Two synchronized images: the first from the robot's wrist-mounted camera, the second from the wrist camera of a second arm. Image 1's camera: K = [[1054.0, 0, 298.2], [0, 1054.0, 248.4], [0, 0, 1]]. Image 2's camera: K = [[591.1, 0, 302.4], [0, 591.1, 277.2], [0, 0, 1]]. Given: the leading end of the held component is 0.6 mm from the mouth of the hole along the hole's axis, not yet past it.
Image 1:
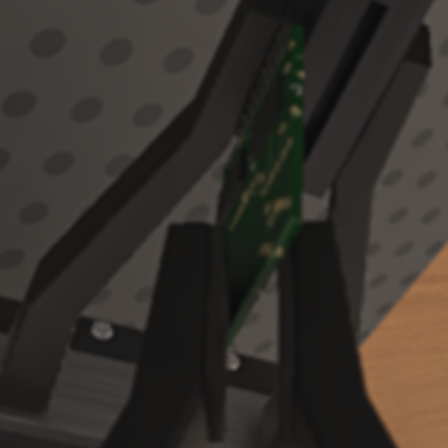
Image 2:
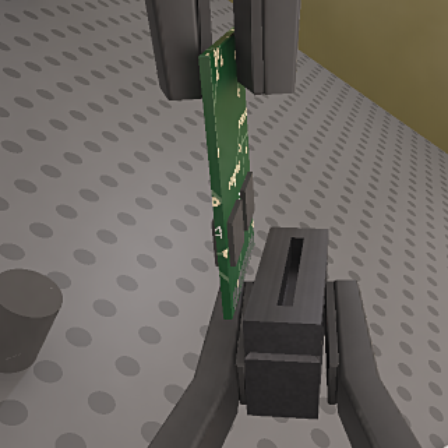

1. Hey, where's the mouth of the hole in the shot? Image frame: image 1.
(336, 85)
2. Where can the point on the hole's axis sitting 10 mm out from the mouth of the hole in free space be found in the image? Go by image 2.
(292, 224)
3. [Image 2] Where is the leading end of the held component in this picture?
(240, 279)
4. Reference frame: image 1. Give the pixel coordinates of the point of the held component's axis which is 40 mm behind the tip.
(251, 274)
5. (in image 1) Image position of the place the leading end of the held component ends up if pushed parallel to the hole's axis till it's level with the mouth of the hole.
(261, 98)
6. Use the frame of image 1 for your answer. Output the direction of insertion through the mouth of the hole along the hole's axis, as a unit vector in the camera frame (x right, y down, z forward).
[-0.02, -0.64, 0.77]
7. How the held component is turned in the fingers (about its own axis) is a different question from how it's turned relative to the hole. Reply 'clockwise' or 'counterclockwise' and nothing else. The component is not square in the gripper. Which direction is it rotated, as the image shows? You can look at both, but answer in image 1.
clockwise
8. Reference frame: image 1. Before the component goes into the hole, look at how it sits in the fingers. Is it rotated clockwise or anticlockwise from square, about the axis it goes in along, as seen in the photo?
It's rotated clockwise from square.
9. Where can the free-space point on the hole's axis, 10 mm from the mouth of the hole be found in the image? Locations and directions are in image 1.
(340, 121)
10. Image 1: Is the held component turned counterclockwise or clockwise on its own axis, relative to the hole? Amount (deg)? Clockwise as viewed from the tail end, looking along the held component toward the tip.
0°
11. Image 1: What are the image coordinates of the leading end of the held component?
(261, 101)
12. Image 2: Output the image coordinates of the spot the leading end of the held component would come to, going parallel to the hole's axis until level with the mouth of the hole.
(240, 281)
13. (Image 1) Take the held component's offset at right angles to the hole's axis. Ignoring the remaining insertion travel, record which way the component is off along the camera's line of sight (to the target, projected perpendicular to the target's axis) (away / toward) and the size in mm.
Away, 1.7 mm
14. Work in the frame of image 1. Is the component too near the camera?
No
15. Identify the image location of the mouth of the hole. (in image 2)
(291, 268)
